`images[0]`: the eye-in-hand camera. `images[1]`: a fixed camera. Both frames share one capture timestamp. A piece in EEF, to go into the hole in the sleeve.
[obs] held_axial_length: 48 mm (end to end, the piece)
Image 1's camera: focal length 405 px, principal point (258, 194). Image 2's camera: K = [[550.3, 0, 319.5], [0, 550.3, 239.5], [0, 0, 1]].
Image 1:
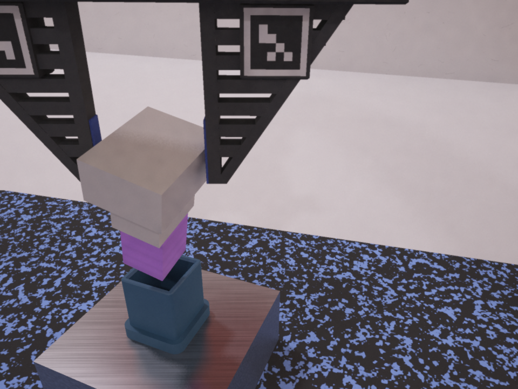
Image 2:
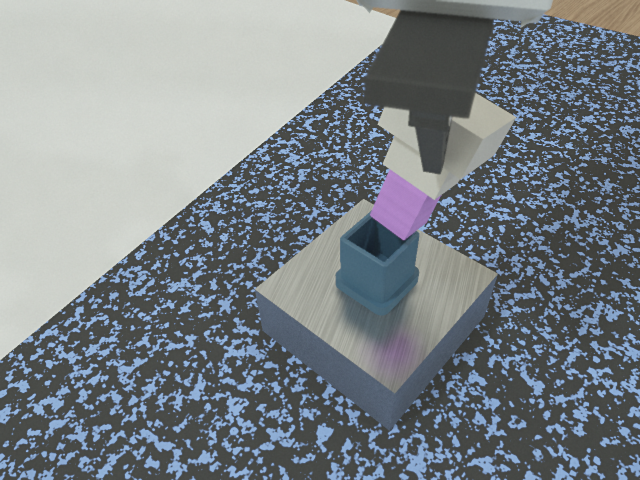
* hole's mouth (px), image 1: (162, 269)
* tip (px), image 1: (155, 257)
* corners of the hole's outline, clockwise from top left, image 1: (128, 277), (156, 251), (194, 261), (168, 289)
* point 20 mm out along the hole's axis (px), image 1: (155, 223)
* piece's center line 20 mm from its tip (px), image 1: (154, 217)
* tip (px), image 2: (397, 220)
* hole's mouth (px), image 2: (379, 235)
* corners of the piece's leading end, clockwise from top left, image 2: (370, 216), (392, 201), (424, 224), (403, 240)
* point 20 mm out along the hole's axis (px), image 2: (382, 195)
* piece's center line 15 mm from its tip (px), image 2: (413, 187)
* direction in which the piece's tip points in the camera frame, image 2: [-0.26, 0.71, 0.66]
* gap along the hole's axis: 10 mm
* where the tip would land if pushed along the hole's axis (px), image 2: (395, 239)
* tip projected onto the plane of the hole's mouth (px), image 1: (158, 279)
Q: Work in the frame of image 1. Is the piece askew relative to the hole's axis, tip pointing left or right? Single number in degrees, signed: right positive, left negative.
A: -5
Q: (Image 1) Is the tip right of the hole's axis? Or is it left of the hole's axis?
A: left
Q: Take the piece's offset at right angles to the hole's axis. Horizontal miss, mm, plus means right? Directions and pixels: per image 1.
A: -2 mm
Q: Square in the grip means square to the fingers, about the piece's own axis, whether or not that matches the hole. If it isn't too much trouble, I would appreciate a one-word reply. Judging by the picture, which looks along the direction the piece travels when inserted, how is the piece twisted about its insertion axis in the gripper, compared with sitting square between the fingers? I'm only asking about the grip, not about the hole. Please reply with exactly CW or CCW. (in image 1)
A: CW
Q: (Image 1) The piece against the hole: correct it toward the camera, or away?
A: away
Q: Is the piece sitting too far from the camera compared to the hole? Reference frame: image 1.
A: No
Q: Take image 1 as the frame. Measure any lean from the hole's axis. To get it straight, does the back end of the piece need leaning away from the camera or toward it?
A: Away from the camera
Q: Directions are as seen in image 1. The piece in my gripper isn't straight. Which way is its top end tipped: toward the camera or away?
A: Toward the camera.
